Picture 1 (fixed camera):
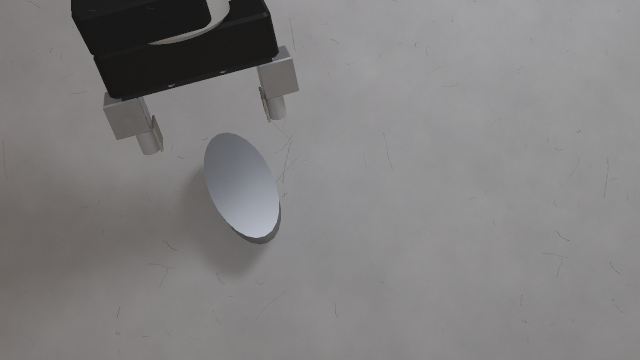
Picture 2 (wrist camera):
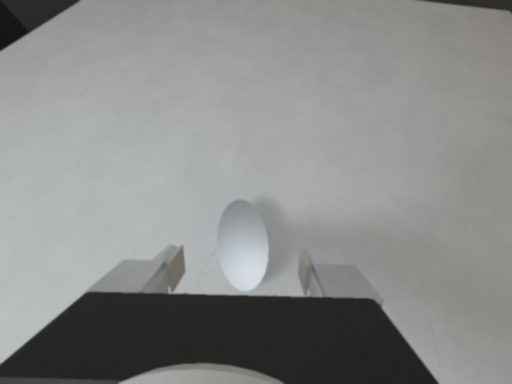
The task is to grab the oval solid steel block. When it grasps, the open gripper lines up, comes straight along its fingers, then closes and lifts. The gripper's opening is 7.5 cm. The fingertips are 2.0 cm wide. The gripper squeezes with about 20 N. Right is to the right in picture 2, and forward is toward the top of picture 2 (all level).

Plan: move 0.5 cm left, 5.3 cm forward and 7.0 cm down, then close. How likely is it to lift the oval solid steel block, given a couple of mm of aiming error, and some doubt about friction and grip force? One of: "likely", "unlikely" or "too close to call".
too close to call

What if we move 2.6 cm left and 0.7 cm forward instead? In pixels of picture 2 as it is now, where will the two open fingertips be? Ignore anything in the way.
[147, 247] and [258, 249]

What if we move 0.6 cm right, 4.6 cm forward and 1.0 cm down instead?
[205, 200] and [297, 201]

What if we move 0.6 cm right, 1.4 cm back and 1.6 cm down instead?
[198, 281] and [305, 284]
